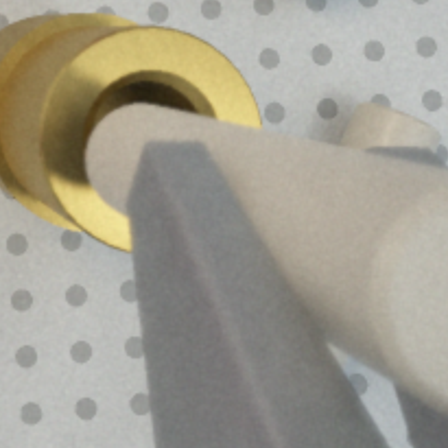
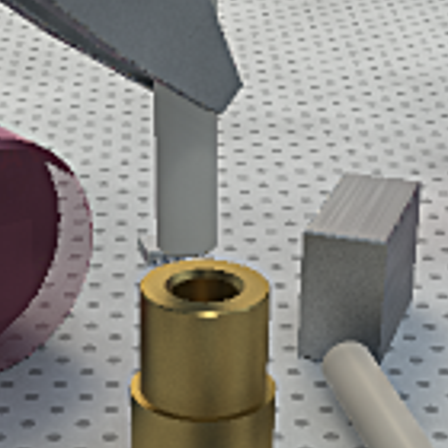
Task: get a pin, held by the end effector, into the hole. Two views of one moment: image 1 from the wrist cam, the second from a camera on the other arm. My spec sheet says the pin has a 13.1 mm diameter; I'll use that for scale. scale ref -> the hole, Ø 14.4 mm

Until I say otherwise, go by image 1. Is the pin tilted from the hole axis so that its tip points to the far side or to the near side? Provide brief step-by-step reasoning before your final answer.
If it were straight, the pin would be seen about 20° from end-on
It's seen about 18° from end-on
Its back end leans 20 - 18 = 2° to the near side, so its tip points to the far side
=> Far side

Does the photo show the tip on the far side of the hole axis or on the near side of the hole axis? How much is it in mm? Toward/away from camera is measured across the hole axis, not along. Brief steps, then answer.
Image 1: tip at (140, 160), hole at (152, 140)
Image 2: tip at (187, 247), hole at (205, 285)
Let g be the gap along the axis, d the offset away from image 1's camera, and s the offset downward in image 1
s ≈ 2.7 mm
In image 1 it looks -0.7 mm out along the axis: 0.35 g + 0.94 d - 0.03 s = -0.7
In image 2 it looks 8.1 mm out along the axis: 0.91 g - 0.39 d - 0.17 s = 8.1
Solving: g = 7.9 mm, d = -3.6 mm
=> Near side, 3.6 mm

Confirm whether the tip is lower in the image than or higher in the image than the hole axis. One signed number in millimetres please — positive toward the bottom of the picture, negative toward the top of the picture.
2.7
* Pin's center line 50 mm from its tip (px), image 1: (375, 255)
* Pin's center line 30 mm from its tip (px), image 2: (185, 113)
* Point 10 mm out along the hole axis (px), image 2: (205, 242)
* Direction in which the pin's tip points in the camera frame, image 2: [-0.01, 0.91, 0.42]
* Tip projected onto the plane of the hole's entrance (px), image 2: (186, 280)
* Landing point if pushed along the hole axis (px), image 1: (118, 151)

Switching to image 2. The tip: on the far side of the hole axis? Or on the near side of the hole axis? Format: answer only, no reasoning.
Far side
